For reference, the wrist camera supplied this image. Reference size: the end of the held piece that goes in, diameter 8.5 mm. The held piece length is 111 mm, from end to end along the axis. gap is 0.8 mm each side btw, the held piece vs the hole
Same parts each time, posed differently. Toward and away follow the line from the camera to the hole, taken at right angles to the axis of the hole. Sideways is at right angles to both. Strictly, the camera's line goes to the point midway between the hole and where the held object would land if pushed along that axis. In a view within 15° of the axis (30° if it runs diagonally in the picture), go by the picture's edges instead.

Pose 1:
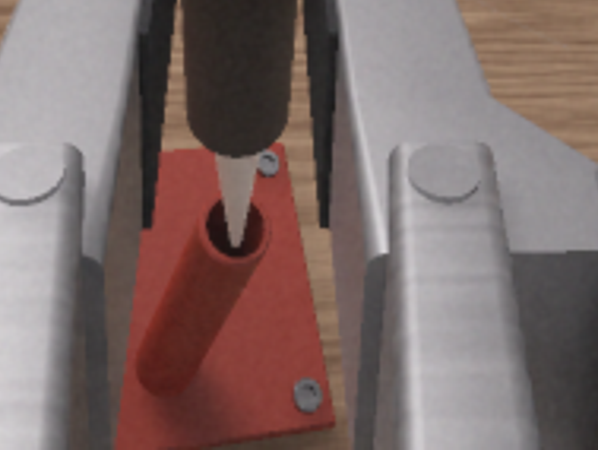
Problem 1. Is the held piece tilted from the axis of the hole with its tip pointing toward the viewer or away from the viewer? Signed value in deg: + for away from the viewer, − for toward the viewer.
5.8

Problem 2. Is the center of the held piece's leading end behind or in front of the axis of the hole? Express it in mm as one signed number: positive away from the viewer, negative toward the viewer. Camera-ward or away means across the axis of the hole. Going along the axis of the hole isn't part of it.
-2.2

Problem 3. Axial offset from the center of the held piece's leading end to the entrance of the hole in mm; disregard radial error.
0.3 mm

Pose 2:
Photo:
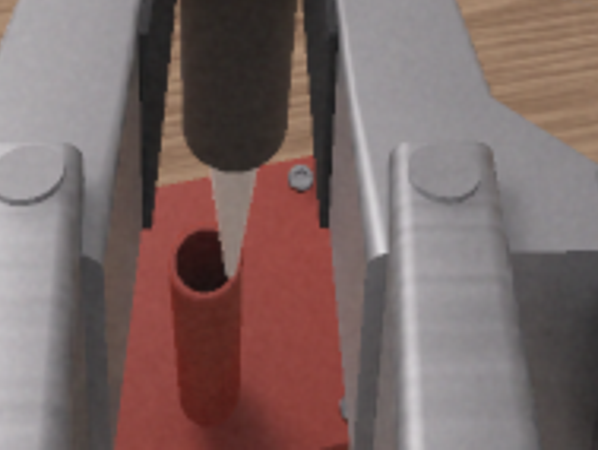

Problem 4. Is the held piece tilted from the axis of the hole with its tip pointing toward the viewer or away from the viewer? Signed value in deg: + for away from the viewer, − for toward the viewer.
-3.2

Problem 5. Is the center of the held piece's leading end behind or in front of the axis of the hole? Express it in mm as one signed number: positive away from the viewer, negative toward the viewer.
-4.1

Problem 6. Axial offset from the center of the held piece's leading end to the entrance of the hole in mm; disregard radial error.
5.6 mm

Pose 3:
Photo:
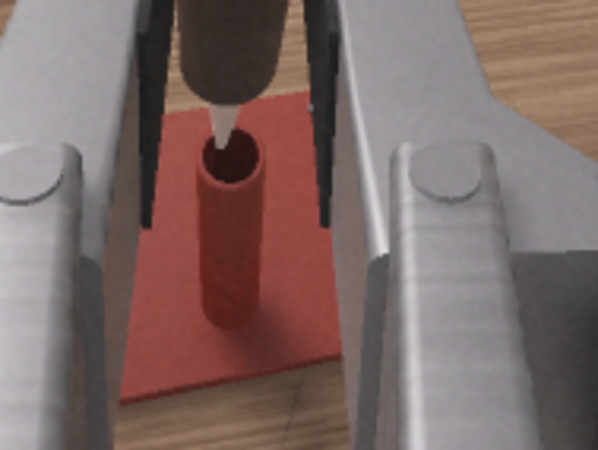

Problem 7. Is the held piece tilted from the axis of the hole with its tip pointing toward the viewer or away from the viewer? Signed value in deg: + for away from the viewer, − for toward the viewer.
10.7

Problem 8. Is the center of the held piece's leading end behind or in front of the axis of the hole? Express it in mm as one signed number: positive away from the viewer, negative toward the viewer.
0.7

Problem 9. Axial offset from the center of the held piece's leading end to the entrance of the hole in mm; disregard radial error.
2.6 mm

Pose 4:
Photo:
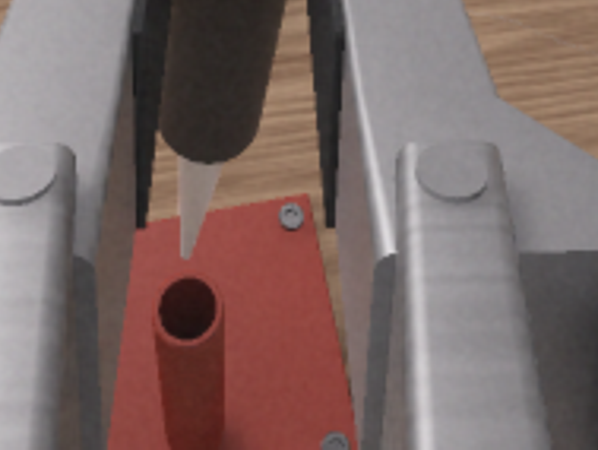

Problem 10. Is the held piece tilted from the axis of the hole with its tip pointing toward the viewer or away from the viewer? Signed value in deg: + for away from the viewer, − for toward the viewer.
-0.9

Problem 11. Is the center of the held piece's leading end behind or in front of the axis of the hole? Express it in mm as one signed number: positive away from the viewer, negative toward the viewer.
1.4

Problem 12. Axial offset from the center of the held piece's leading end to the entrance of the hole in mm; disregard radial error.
18.6 mm

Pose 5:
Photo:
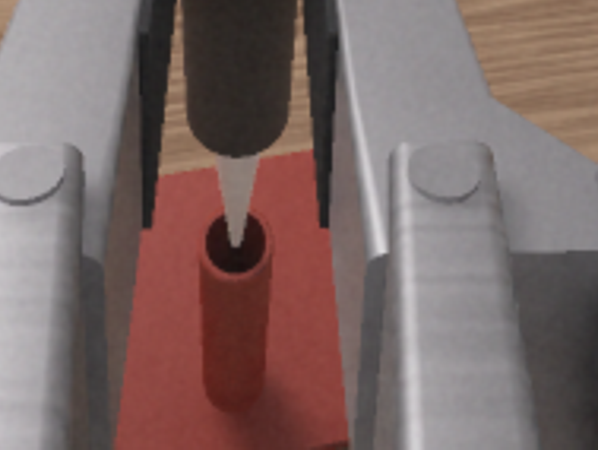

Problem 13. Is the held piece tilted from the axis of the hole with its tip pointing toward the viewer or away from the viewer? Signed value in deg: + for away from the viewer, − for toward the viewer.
0.0

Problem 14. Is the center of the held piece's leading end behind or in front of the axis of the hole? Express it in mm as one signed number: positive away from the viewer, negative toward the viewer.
0.0

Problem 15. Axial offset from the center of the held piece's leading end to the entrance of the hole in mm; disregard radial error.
0.2 mm

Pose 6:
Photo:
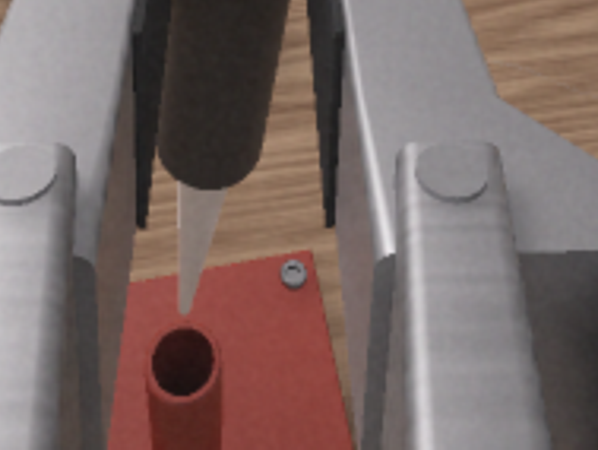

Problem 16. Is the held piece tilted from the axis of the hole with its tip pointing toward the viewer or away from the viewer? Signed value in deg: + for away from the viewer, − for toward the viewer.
-2.8

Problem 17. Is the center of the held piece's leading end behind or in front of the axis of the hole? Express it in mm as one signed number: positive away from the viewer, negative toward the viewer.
2.6

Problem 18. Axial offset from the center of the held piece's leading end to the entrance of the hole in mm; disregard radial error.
12.1 mm

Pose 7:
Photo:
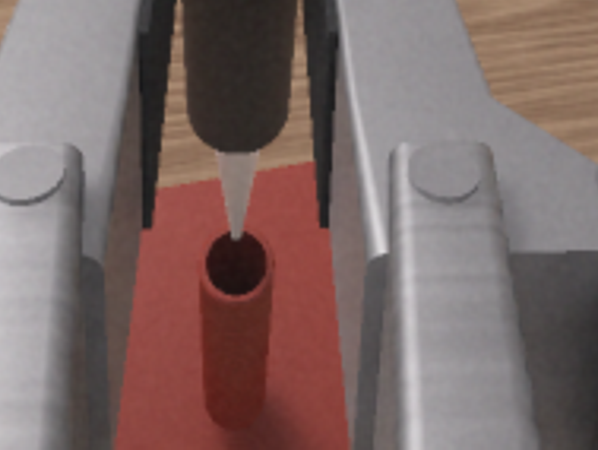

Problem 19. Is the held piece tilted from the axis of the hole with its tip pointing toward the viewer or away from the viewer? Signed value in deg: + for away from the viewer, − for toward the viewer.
0.5

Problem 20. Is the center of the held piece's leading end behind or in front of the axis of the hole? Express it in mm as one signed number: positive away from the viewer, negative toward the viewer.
4.1

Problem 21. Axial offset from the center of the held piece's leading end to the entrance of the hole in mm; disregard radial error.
0.9 mm

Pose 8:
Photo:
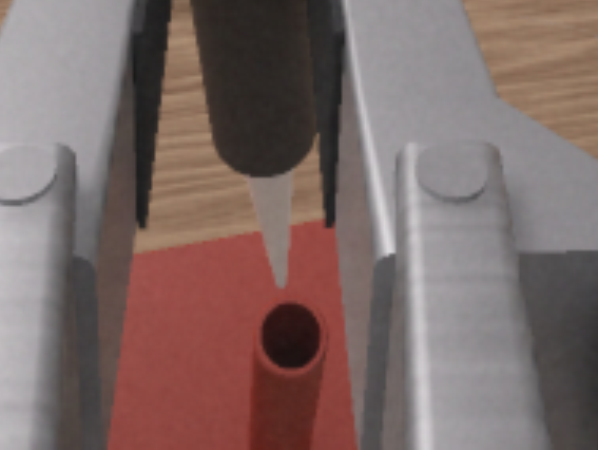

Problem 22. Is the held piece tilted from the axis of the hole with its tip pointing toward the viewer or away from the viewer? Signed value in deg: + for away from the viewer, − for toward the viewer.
-3.9

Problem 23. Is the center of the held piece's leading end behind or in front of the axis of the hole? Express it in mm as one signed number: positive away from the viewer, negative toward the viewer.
2.9

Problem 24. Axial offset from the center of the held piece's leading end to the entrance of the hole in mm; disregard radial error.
13.5 mm
